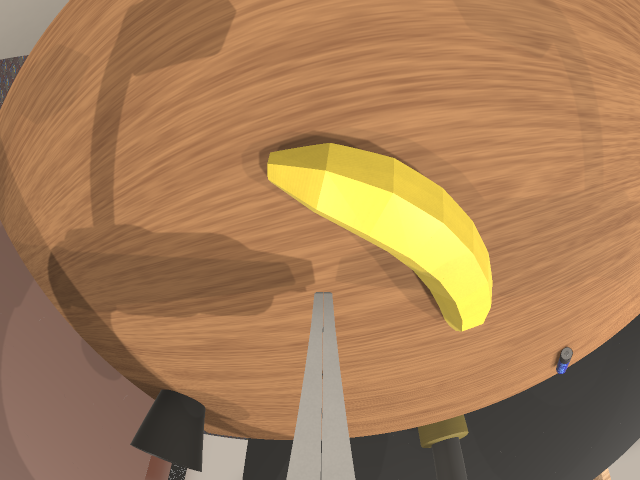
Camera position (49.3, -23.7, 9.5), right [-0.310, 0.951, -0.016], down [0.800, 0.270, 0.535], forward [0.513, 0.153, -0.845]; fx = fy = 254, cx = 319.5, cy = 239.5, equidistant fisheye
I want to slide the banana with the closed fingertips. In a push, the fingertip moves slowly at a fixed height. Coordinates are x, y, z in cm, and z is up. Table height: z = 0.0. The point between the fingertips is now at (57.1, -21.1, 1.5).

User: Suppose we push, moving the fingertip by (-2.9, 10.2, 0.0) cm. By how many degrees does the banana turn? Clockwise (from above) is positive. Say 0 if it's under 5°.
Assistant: -28

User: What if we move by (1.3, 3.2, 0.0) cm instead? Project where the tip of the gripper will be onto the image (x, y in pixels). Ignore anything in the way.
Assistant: (374, 328)
